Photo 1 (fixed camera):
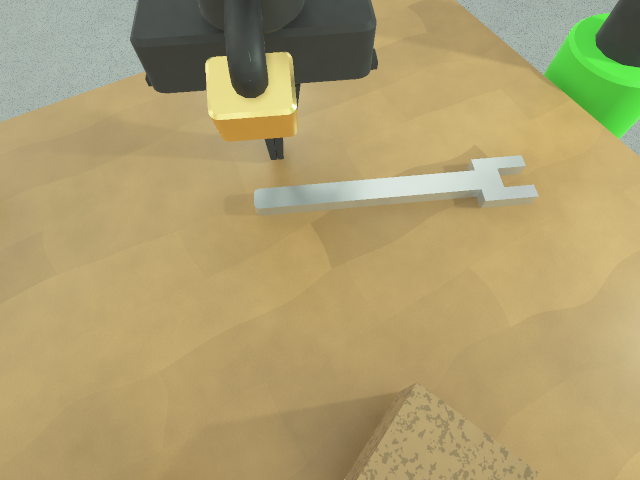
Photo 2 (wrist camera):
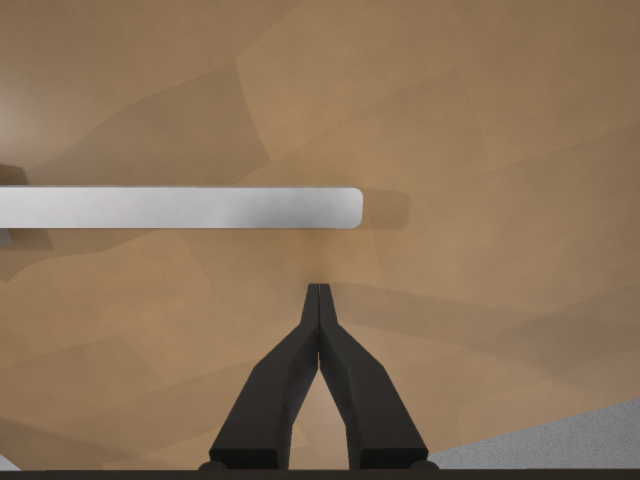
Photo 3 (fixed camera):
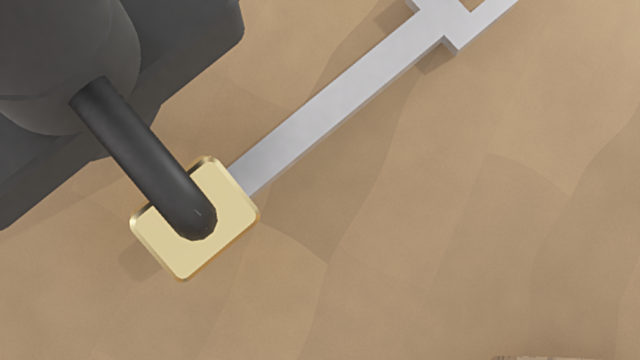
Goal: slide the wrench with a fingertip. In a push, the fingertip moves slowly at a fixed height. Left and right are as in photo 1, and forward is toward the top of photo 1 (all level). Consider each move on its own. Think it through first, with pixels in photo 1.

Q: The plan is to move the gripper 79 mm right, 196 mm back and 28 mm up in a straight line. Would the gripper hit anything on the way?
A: Path of the gripper's tip: (276, 148) to (424, 454)
Height above the table: 5 mm to 32 mm
After 30 mm, a finger hits the wrench at (290, 187).
Answer: Yes.

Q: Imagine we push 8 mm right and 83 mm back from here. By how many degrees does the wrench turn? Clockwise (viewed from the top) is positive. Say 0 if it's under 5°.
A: Center of mass: (405, 189)
Path: (276, 148) to (282, 250)
Looking along the push, its line passes 87 mm right of the center of mass.
Pushing on the right turns it counterclockwise.
Answer: -24

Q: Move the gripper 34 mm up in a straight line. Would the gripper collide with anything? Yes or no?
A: Path of the gripper's tip: (276, 148) to (271, 114)
Height above the table: 5 mm to 39 mm
Nothing is in the way.
Answer: No

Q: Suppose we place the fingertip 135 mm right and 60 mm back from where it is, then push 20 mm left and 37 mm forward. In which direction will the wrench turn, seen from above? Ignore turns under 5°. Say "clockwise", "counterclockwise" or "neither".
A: Center of mass: (405, 189)
Path: (474, 217) to (436, 171)
Looking along the push, its line passes 28 mm right of the center of mass.
Pushing on the right turns it counterclockwise.
Answer: counterclockwise

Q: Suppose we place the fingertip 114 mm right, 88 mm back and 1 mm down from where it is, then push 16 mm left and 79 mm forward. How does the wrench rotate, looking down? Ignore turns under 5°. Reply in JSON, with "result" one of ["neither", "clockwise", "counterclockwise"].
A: Center of mass: (405, 189)
Path: (449, 257) to (410, 158)
Looking along the push, its line passes 12 mm right of the center of mass.
Pushing on the right turns it counterclockwise.
Answer: {"result": "counterclockwise"}

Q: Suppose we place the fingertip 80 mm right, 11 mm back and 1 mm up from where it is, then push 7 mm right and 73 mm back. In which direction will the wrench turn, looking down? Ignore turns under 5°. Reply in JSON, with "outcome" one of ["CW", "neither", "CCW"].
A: Center of mass: (405, 189)
Path: (386, 159) to (405, 250)
Looking along the push, its line passes 9 mm right of the center of mass.
Pushing on the right turns it counterclockwise.
Answer: {"outcome": "CCW"}
